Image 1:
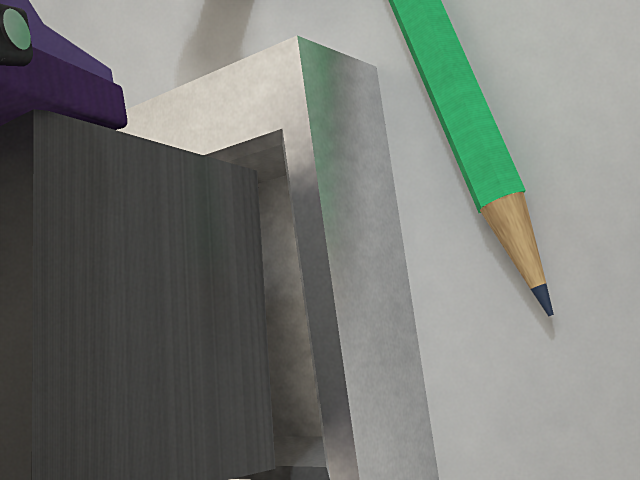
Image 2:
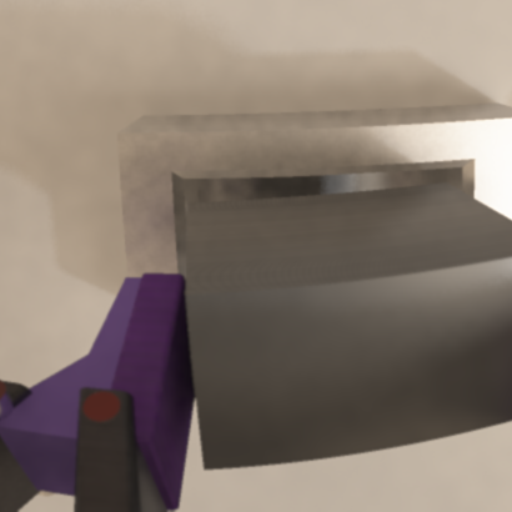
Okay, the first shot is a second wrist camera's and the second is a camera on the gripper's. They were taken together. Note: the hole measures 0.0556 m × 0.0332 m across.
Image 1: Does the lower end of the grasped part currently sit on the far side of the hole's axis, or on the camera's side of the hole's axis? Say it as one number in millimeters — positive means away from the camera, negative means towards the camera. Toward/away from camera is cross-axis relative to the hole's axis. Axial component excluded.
0.6
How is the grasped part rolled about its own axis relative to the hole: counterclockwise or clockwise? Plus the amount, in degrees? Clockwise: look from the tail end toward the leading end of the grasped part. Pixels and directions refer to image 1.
0 degrees
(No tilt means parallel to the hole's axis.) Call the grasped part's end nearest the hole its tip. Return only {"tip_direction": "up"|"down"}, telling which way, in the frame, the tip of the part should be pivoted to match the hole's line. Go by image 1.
{"tip_direction": "up"}
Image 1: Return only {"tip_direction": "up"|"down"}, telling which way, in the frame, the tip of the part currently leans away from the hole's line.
{"tip_direction": "down"}
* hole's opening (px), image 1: (225, 313)
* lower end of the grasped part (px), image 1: (208, 322)
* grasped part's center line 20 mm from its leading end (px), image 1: (114, 320)
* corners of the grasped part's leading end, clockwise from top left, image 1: (153, 203), (257, 170), (275, 468), (161, 466)
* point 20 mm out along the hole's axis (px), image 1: (138, 324)
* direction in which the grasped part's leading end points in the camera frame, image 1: [0.60, 0.11, 0.80]
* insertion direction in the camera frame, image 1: [0.58, 0.00, 0.81]
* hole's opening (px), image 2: (328, 257)
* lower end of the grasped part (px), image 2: (323, 262)
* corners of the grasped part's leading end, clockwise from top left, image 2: (187, 202), (446, 182), (443, 308), (197, 335)
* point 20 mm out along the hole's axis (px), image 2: (339, 298)
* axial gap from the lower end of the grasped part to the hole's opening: 4.1 mm
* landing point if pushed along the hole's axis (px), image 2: (322, 255)
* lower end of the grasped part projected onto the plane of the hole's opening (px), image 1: (224, 320)
